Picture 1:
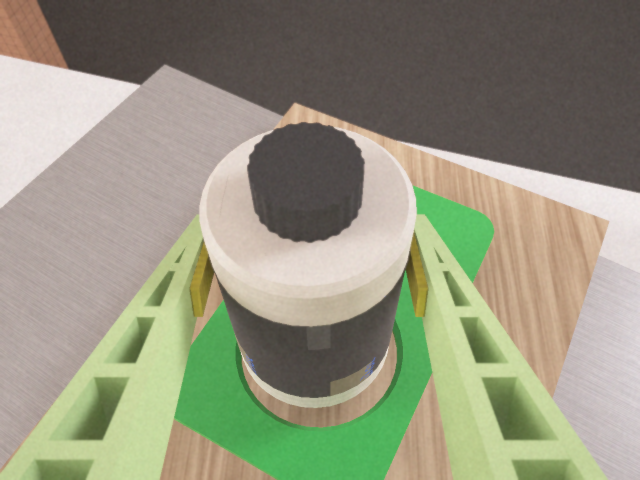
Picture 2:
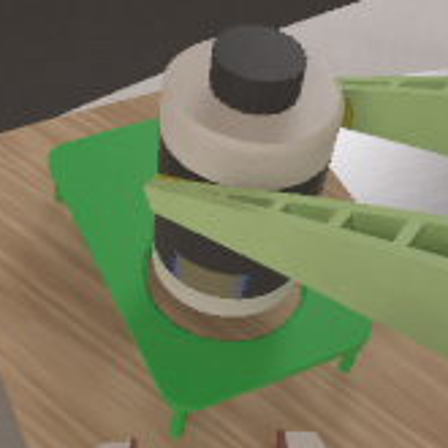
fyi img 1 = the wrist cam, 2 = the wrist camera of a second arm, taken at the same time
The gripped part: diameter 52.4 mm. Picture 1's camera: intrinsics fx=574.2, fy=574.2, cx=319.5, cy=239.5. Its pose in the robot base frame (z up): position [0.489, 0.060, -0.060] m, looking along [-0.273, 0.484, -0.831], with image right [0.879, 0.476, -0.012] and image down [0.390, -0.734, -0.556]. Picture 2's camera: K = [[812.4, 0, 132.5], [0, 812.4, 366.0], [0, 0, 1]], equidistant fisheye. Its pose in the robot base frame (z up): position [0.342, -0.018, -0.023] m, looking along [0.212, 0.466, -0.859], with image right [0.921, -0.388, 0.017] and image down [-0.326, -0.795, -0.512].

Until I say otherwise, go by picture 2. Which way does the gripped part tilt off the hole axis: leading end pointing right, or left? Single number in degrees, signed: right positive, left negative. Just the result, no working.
0

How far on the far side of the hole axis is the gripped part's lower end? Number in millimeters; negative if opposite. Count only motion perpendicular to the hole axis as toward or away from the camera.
-1

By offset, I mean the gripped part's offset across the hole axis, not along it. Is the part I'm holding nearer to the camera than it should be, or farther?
It's nearer than it should be.

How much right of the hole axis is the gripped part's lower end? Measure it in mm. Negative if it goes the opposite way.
-1

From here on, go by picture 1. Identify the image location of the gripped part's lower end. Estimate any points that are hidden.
[314, 336]

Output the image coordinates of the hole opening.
[319, 346]

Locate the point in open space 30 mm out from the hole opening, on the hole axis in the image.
[317, 309]

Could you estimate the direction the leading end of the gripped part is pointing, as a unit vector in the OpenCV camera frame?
[0.01, 0.56, 0.83]

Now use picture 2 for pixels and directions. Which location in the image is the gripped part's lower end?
[225, 259]

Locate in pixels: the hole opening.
[225, 271]

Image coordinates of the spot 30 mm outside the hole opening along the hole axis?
[235, 217]

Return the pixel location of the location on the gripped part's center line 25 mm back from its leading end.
[233, 212]

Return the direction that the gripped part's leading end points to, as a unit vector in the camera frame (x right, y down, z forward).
[-0.02, 0.51, 0.86]

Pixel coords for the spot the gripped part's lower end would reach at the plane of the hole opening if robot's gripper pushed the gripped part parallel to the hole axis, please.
[223, 273]

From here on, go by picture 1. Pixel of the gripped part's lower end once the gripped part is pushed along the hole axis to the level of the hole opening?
[315, 346]

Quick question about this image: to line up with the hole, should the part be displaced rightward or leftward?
It should be displaced rightward.
